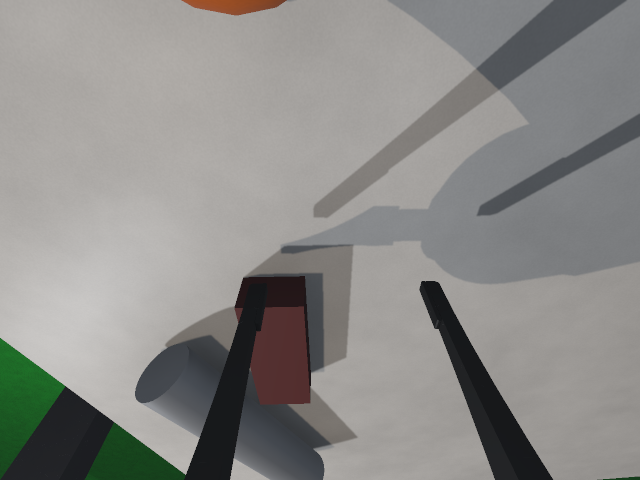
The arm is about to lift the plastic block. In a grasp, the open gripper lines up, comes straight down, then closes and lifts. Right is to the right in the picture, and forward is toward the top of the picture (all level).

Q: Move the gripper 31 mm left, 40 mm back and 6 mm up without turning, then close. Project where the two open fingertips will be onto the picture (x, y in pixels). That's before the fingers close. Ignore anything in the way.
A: [207, 360] and [340, 358]

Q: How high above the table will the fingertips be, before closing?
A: 28 mm

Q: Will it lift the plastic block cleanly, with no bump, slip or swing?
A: No.

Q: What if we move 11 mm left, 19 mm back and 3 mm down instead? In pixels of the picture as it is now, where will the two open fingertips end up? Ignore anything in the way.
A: [248, 313] and [386, 311]
